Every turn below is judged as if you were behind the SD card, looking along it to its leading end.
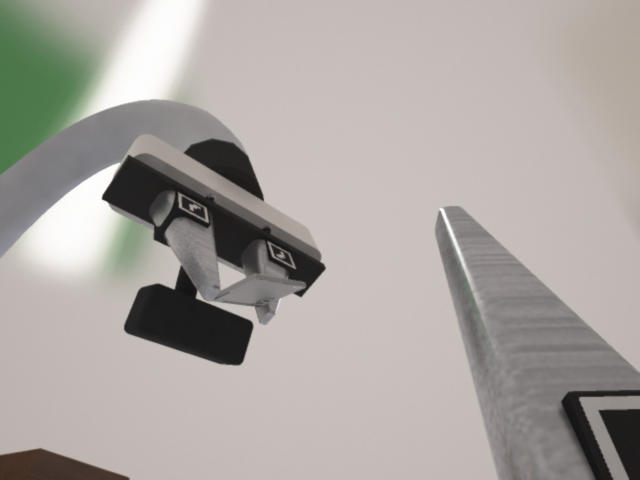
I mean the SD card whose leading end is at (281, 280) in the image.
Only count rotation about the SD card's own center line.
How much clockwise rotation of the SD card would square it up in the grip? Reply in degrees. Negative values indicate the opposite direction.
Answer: -15
